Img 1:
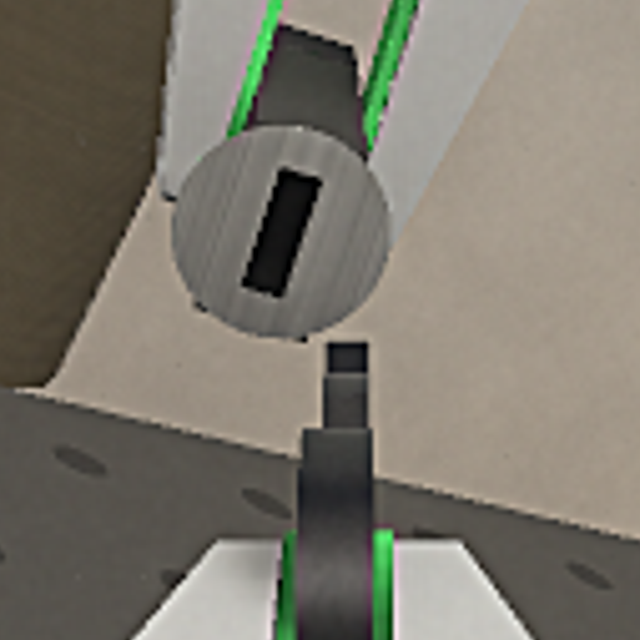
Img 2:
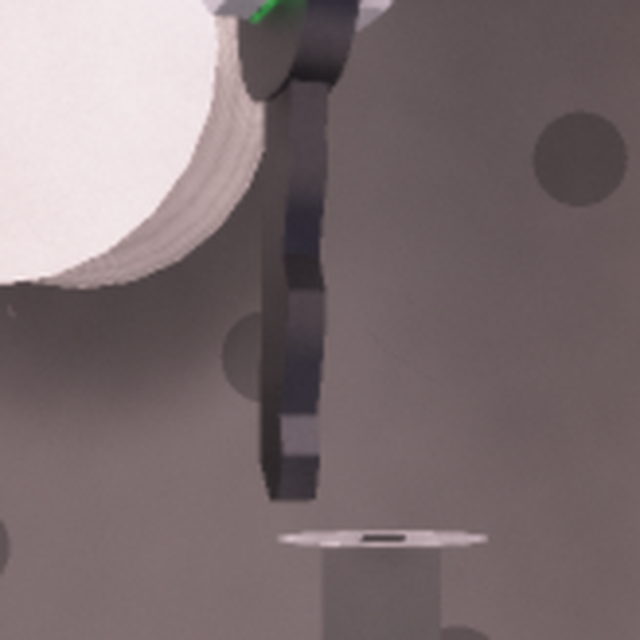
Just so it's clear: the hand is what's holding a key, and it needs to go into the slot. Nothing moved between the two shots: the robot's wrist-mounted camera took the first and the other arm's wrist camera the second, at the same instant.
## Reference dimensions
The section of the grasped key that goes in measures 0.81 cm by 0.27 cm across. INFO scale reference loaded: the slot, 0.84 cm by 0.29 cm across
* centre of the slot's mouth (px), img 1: [281, 233]
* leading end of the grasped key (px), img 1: [348, 357]
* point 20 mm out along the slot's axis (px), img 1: [281, 317]
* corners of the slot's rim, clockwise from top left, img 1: [279, 165], [323, 179], [282, 299], [239, 286]
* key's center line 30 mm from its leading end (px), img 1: [340, 564]
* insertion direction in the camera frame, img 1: [-0.05, -0.24, 0.97]
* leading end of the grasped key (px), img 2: [292, 500]
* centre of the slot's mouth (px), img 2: [383, 538]
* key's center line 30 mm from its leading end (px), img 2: [296, 74]
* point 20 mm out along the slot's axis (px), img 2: [383, 239]
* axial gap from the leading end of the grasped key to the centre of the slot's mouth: 2.3 mm
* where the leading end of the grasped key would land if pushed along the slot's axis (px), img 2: [292, 532]
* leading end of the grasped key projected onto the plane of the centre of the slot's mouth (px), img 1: [347, 347]

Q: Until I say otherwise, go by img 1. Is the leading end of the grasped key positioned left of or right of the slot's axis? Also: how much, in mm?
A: right, 4.0 mm

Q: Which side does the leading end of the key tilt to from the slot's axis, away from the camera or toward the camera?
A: toward

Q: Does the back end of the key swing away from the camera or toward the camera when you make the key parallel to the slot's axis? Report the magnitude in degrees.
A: toward, 5°

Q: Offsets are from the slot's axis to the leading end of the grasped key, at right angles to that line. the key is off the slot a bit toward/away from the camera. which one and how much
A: away, 7.8 mm

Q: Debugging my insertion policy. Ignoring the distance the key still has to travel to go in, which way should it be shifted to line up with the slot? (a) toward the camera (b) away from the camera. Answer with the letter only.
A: a

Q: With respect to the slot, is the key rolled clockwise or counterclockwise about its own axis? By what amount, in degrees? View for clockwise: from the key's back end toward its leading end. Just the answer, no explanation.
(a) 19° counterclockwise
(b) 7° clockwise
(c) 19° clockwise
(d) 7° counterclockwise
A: a

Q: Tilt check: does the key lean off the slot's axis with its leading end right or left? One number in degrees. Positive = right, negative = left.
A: 2

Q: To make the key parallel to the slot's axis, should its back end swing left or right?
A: right

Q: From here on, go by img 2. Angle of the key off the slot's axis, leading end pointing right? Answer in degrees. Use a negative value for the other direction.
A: 0
